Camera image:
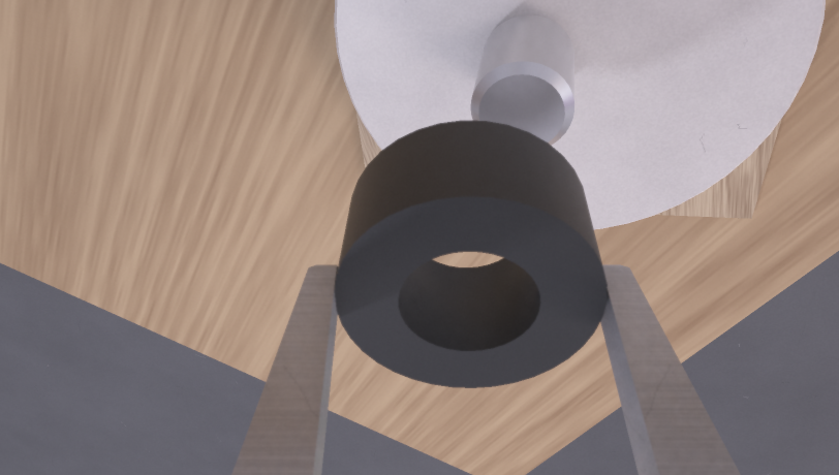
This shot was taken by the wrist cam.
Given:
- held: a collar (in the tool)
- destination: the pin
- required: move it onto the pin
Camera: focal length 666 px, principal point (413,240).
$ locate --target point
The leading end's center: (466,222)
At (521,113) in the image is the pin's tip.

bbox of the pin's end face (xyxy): [479, 74, 564, 149]
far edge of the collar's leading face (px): (456,303)
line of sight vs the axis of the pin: 29.5°
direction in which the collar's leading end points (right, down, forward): [0.05, -0.65, 0.76]
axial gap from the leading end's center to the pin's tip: 32.2 mm
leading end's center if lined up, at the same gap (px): (510,203)
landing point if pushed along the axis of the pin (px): (484,132)

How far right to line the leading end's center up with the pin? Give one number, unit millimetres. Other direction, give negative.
+7.4

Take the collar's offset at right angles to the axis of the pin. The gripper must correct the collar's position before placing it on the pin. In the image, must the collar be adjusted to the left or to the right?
To the right

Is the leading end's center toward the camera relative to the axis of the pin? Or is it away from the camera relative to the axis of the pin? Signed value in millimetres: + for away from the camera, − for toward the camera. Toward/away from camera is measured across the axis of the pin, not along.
+6.0

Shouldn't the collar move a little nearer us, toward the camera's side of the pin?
Yes

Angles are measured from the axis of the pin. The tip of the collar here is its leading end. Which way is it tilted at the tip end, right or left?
left

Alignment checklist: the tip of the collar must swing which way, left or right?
right
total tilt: 7.7°
